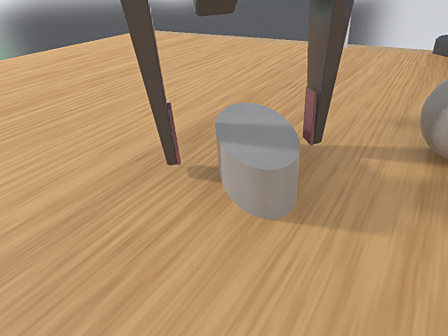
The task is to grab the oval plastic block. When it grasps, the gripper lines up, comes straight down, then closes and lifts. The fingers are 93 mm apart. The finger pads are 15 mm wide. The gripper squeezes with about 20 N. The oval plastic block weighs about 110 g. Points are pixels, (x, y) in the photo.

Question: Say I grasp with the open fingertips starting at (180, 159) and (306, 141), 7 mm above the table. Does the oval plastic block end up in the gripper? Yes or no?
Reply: Yes
